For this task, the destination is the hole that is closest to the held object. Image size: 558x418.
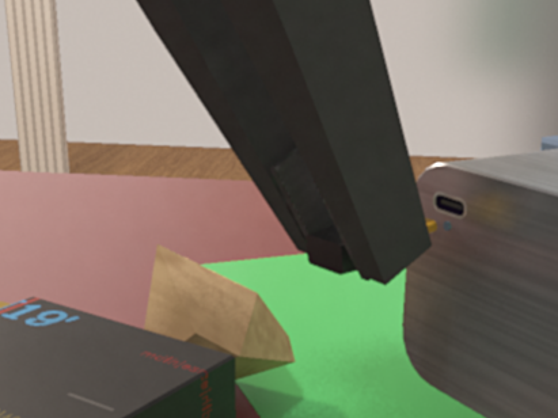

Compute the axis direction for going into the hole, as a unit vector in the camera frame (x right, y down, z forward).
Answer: [0.82, -0.17, 0.54]
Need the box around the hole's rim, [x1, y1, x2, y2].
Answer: [435, 194, 464, 216]
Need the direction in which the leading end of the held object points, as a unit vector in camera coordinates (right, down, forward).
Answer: [0.78, -0.28, 0.56]
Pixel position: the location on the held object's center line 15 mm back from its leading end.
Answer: (366, 241)
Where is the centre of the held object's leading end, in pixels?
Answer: (423, 222)
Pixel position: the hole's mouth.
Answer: (449, 205)
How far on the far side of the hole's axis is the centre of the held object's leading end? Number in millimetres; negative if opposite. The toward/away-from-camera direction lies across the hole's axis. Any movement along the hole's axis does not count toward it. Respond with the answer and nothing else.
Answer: 0
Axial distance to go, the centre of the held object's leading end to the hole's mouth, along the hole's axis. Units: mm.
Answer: 7 mm
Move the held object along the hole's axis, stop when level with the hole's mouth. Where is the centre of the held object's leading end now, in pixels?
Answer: (449, 218)
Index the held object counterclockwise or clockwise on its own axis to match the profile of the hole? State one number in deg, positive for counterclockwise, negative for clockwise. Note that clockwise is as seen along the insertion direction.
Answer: -3
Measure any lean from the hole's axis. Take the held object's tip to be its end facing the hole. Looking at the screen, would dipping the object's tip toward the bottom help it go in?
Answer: Yes
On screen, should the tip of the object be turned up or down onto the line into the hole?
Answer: down
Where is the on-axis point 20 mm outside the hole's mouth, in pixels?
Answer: (371, 217)
